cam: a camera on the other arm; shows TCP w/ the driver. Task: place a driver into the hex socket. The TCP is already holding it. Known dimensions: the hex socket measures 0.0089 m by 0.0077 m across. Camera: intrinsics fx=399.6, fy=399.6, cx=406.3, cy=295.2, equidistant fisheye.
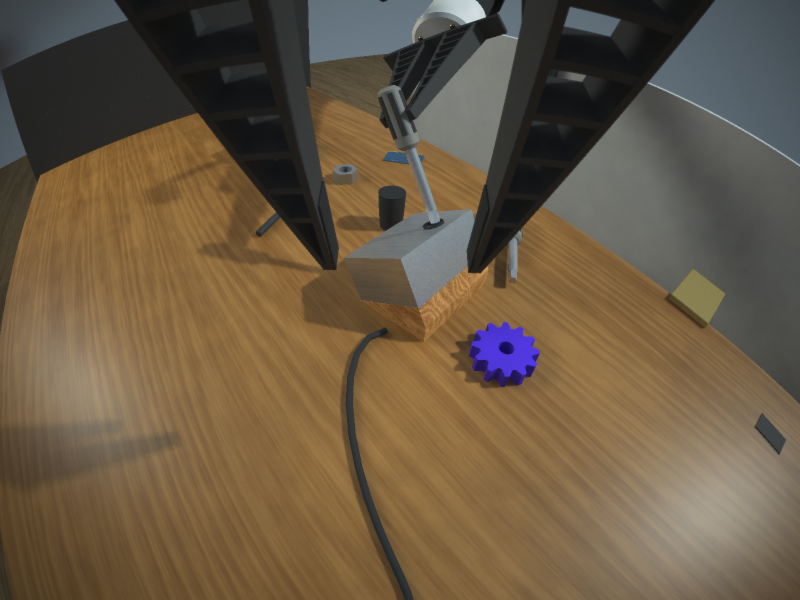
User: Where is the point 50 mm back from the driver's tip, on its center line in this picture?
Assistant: (413, 158)

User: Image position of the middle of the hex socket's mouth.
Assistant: (432, 222)

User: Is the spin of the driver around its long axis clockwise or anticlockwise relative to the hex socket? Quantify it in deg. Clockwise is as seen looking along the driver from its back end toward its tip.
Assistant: Unclear from this view: probably between 2 degrees anticlockwise and 45 degrees anticlockwise. I'd look again from closer, or from another side.

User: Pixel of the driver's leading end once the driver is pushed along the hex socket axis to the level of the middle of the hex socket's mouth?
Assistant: (435, 222)

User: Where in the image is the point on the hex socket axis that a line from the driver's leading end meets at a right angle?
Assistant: (432, 222)

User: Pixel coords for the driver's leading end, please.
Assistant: (435, 222)

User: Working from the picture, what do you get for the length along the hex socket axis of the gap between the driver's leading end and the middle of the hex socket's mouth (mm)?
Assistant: 0.2 mm

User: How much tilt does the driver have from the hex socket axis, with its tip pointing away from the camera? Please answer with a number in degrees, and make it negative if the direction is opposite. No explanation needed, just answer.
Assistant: -1

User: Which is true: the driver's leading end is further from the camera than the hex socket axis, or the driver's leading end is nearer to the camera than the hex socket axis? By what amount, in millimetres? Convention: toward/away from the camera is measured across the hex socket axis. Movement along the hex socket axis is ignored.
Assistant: Can't tell exactly from this view: probably between 5.0 mm nearer and 7.0 mm further. I'd look again from closer, or from another side.

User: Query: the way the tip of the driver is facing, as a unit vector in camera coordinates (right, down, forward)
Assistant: [0.33, 0.86, 0.39]
